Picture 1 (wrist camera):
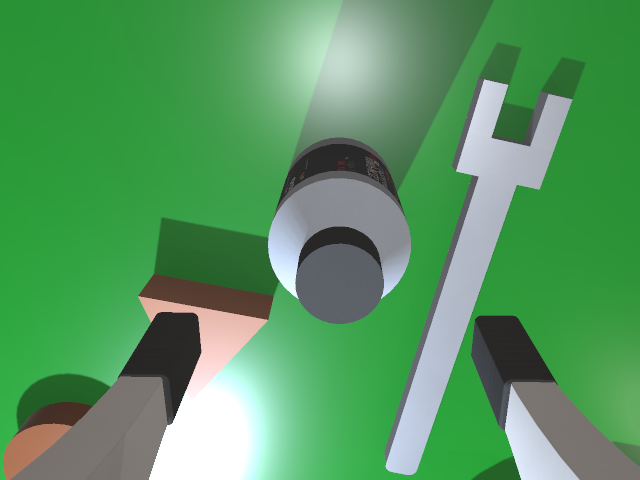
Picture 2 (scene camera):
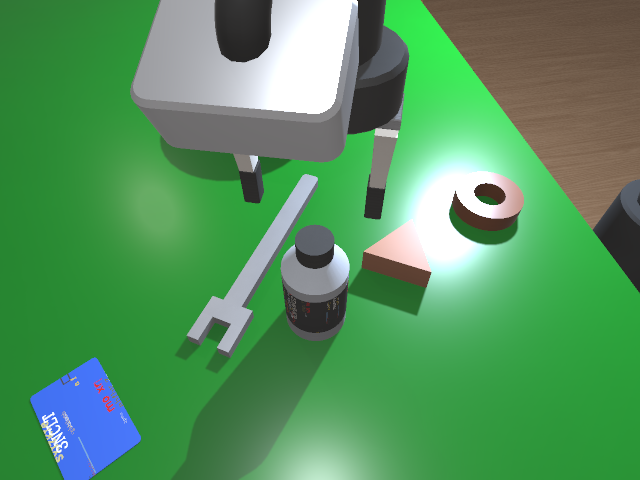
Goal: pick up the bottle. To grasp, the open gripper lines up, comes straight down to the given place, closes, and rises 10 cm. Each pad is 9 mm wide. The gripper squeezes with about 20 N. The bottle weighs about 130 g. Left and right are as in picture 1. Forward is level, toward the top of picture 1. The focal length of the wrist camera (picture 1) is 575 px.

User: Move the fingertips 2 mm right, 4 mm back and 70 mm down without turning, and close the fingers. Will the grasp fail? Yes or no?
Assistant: No
